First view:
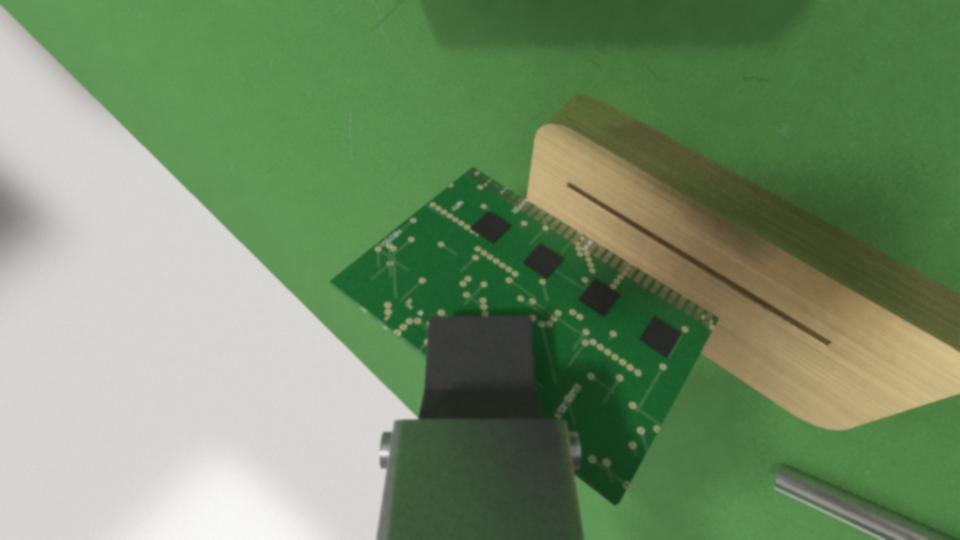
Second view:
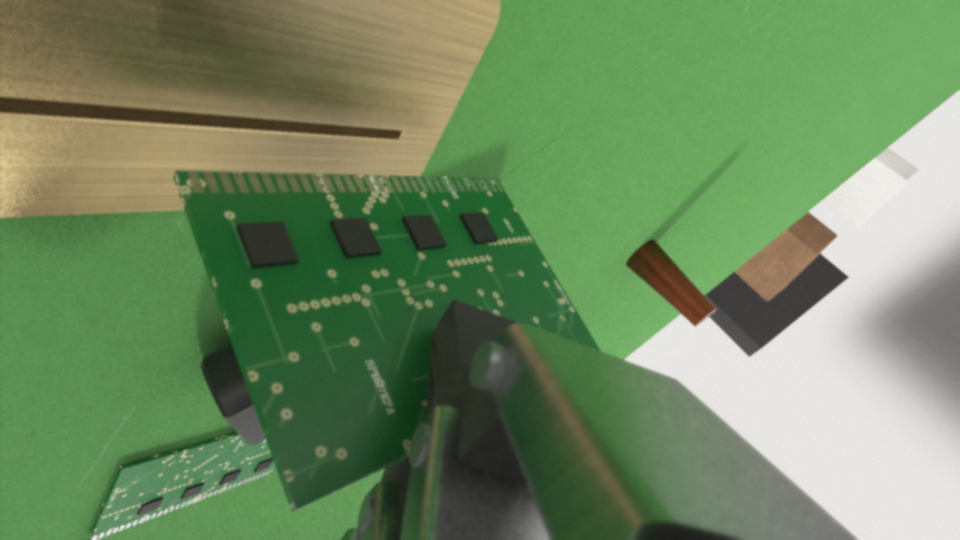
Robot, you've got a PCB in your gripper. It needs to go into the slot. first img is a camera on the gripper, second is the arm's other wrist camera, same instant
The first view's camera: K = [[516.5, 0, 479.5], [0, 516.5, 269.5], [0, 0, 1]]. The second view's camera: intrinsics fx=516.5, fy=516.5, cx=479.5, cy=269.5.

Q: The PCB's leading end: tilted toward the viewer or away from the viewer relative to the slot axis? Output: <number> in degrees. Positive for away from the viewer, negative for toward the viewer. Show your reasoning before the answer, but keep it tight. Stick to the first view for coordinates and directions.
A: If it were straight, the PCB would be seen about 58° from end-on
It's seen about 47° from end-on
Its rear end leans 58 - 47 = 11° toward the viewer, so its leading end points away from the viewer
Answer: 11
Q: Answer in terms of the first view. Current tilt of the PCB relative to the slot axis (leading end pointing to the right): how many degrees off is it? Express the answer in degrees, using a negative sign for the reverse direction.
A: 0
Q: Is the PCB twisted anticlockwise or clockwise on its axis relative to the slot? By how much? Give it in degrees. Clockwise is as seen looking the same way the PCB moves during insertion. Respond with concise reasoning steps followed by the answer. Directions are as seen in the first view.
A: Across its leading end, its midline runs from (476, 171) to (713, 316)
Matched to the slot, that would run from (476, 171) to (713, 316)
So it's rolled about 0°
Answer: 0°
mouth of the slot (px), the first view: (686, 257)
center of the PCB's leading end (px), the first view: (585, 238)
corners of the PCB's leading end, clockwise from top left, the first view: (476, 168), (714, 314), (711, 318), (476, 173)
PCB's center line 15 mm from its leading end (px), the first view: (551, 277)
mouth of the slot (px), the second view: (238, 124)
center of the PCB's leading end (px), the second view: (375, 177)
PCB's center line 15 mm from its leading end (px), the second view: (409, 245)
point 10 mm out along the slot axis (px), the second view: (264, 163)
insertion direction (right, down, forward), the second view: [-0.58, -0.71, 0.40]
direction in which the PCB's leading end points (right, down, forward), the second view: [-0.46, -0.84, 0.30]
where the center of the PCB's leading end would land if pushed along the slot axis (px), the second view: (346, 139)
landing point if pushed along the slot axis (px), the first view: (611, 206)
